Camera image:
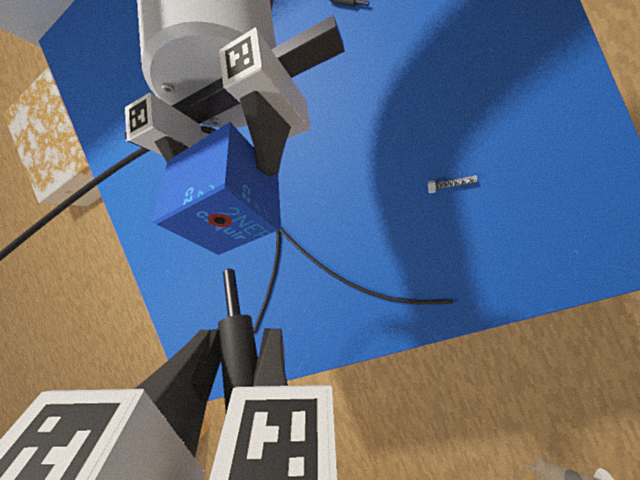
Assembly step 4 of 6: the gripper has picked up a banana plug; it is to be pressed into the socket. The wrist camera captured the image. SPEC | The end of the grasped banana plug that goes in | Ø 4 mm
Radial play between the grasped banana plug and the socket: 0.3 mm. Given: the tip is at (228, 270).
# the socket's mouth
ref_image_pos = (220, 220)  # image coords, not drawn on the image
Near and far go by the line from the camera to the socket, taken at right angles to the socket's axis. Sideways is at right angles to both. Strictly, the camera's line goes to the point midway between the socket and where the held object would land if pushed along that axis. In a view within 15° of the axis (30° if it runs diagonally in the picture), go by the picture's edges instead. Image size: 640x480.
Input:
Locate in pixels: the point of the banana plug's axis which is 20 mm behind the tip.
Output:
(235, 327)
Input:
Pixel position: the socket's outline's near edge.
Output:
(220, 216)
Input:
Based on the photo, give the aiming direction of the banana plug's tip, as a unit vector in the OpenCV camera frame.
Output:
[-0.28, -0.84, 0.47]
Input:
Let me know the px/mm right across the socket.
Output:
2.8
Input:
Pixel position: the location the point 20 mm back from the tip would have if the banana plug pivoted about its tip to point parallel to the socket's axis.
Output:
(225, 329)
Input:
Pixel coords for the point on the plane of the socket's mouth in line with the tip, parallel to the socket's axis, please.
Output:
(232, 217)
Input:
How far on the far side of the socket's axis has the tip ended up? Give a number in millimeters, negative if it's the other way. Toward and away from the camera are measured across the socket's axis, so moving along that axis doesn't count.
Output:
-2.7
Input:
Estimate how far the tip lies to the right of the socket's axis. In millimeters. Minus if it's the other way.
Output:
+4.3
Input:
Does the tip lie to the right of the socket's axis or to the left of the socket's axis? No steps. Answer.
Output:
right
